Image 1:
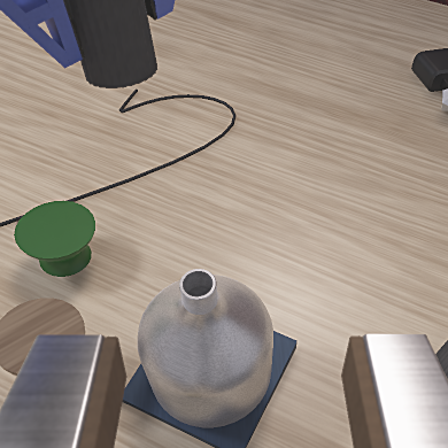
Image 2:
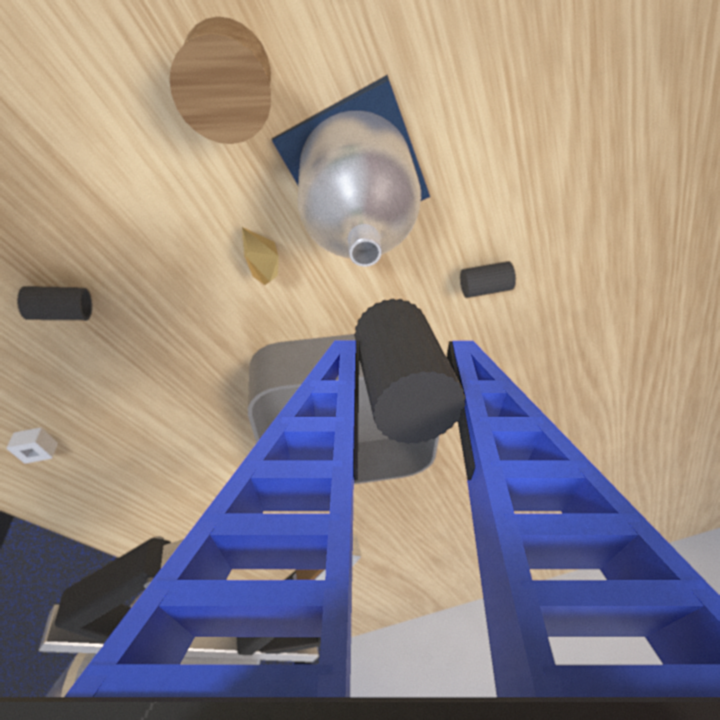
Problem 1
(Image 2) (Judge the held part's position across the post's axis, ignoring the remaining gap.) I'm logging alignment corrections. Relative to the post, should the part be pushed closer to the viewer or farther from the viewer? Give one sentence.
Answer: It should be pushed farther from the viewer.

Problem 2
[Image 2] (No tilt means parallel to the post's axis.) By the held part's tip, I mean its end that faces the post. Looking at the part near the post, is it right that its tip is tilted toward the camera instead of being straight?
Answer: No

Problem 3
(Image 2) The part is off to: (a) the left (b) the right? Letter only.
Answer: b

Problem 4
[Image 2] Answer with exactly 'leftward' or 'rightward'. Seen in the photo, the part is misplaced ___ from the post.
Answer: rightward

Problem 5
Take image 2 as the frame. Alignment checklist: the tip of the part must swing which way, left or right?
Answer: right

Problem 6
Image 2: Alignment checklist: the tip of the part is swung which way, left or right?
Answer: left
